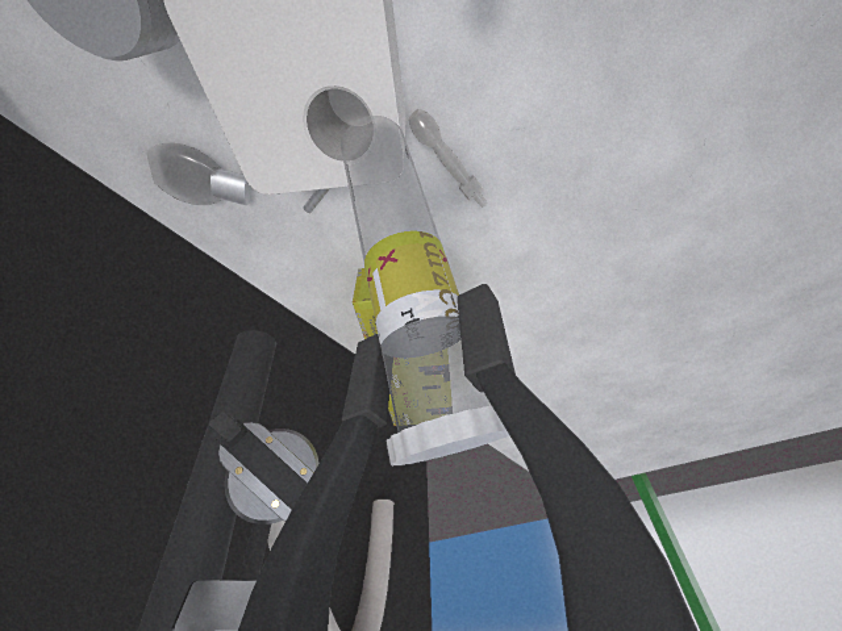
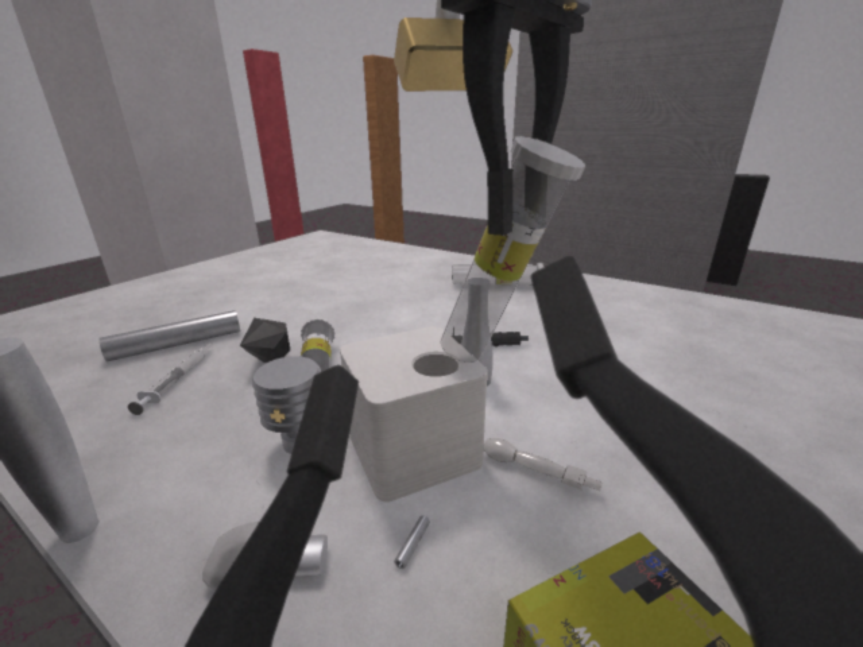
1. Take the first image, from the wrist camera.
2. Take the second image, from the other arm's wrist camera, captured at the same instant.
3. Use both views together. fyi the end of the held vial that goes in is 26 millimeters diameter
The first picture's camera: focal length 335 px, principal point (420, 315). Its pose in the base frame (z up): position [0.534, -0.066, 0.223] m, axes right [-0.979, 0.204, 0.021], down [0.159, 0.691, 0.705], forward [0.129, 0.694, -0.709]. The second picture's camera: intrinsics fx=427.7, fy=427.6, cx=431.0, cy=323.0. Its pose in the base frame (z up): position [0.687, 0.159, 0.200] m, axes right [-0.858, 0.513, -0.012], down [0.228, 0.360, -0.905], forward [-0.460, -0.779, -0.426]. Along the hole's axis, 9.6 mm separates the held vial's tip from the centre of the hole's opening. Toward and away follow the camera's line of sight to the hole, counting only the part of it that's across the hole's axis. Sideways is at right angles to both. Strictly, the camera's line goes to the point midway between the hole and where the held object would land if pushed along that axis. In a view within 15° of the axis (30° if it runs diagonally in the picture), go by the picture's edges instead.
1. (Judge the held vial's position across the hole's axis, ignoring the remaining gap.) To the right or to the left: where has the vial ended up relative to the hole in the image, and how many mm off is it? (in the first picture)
To the right, 14.4 mm
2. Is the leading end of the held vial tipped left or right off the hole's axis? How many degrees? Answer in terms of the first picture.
Left, 19°
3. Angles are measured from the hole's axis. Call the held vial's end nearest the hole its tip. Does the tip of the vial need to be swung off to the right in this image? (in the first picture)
Yes.
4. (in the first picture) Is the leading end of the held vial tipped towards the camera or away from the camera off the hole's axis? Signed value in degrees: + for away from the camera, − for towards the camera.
-10
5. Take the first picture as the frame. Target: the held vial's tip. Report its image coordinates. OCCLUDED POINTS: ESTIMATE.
(373, 146)
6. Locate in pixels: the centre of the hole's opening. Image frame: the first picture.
(339, 128)
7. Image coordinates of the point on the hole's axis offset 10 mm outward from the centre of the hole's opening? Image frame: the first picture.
(336, 136)
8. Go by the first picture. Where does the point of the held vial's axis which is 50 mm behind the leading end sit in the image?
(399, 240)
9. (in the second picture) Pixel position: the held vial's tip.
(460, 348)
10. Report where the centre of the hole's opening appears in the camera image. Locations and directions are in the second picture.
(435, 363)
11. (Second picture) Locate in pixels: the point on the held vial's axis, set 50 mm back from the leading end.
(492, 278)
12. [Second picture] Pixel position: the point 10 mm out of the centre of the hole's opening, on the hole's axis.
(435, 348)
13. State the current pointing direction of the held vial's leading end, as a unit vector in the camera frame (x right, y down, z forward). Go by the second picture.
[-0.29, 0.76, 0.58]
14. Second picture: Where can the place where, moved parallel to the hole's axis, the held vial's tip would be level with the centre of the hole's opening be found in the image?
(460, 362)
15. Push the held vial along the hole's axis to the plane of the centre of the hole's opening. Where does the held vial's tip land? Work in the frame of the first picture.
(375, 138)
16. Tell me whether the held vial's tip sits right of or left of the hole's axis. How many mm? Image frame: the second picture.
Right, 14.7 mm
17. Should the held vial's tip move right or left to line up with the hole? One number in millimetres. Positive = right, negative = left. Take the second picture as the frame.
-14.7
